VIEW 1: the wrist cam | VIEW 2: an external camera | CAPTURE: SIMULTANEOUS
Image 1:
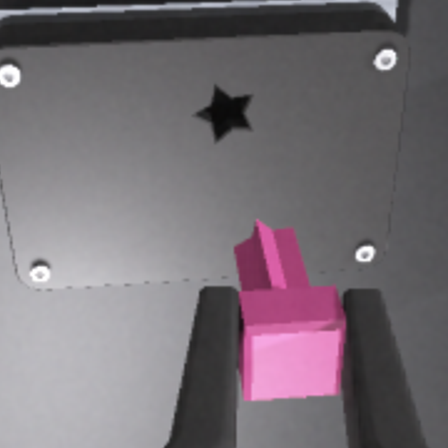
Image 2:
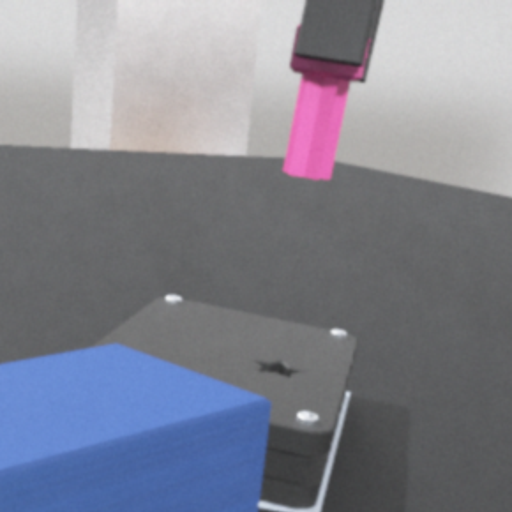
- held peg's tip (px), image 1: (266, 244)
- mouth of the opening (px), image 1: (225, 114)
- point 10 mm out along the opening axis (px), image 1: (230, 136)
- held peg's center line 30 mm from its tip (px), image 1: (294, 365)
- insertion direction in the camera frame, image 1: [-0.11, -0.59, 0.80]
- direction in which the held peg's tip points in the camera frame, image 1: [-0.10, -0.59, 0.80]
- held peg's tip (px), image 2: (305, 175)
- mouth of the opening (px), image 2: (278, 368)
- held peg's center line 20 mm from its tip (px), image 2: (324, 79)
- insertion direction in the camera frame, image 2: [-0.14, 0.92, 0.35]
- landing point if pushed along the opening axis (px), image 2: (267, 368)
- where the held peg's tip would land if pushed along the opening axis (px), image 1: (236, 123)
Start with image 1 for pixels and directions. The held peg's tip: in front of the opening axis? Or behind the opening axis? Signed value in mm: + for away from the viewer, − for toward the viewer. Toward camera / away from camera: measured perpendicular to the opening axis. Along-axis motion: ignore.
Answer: 2.7
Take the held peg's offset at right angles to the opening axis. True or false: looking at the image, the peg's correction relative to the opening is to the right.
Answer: False
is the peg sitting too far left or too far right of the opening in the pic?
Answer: too far right
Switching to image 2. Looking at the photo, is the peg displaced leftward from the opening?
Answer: Yes
